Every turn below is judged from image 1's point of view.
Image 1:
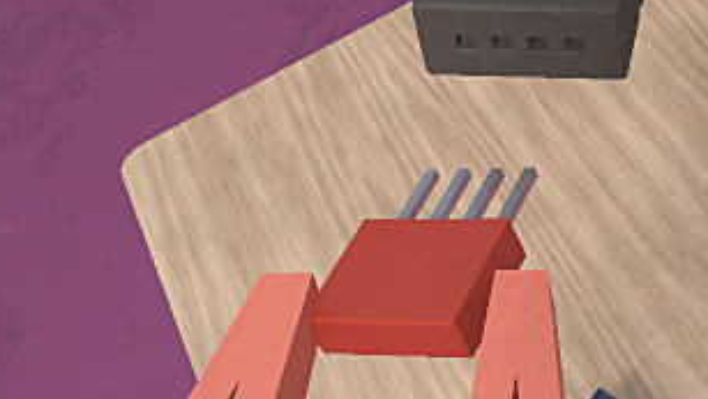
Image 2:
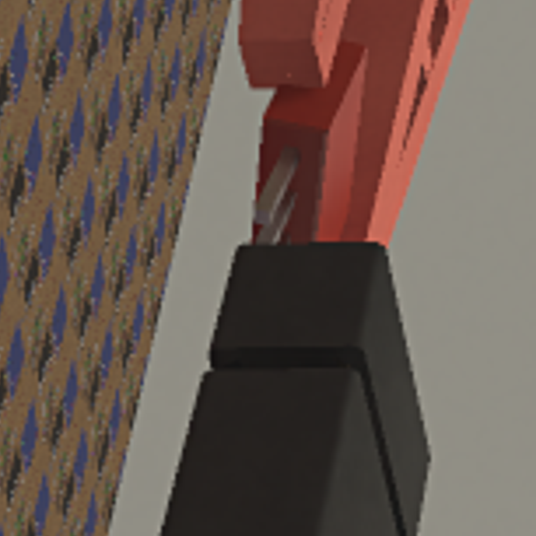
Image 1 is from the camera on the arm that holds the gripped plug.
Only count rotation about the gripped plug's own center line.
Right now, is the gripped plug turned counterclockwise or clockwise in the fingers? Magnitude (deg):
12.9 degrees counterclockwise
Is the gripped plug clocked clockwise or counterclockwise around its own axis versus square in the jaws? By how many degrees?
12.9 degrees counterclockwise
